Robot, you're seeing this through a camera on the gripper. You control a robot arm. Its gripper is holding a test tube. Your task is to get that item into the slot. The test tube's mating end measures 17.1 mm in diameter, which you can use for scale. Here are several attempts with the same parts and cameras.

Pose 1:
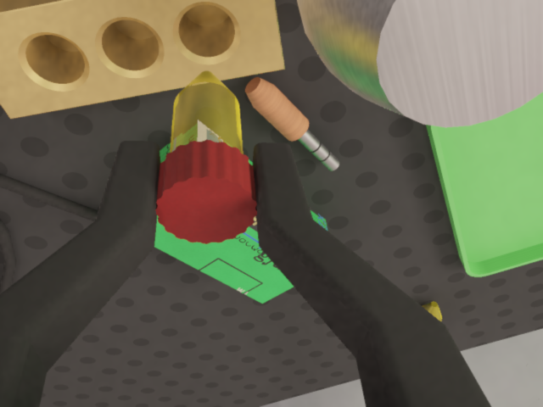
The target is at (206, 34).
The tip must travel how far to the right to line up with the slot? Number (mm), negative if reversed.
0
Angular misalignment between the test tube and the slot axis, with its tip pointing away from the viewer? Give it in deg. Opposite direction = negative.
0

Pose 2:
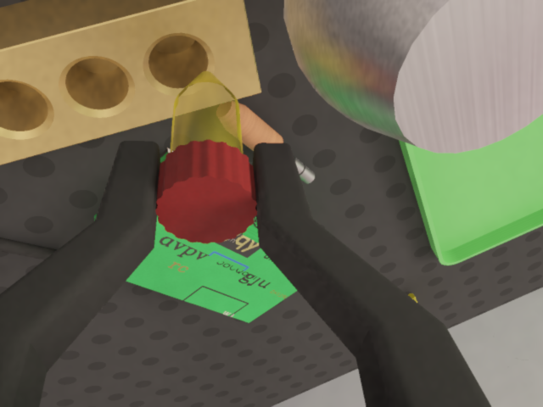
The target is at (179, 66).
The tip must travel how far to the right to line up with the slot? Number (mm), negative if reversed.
-7
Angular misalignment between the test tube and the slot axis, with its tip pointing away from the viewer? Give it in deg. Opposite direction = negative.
2

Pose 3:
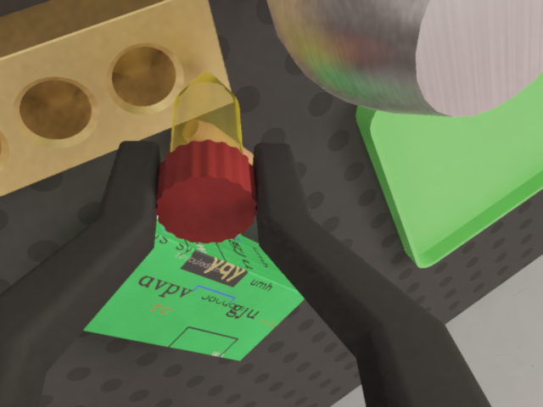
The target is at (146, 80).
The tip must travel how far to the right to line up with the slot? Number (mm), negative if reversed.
-16
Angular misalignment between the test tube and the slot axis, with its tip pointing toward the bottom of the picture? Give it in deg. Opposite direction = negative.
-5

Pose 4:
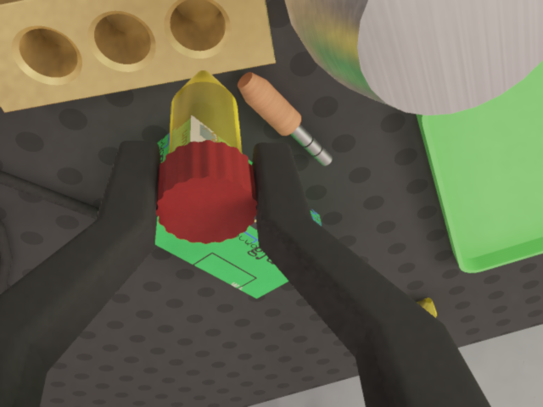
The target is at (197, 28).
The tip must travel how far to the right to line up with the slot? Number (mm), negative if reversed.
-2
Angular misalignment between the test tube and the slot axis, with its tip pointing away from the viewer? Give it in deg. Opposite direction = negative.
0

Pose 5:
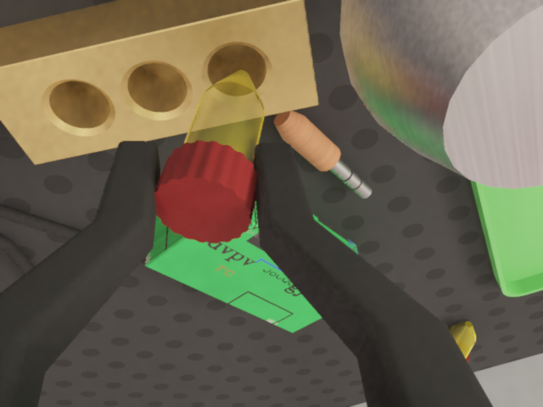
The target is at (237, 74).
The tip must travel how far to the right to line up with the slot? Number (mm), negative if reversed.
-1
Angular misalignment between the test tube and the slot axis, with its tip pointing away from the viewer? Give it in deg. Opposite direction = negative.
0
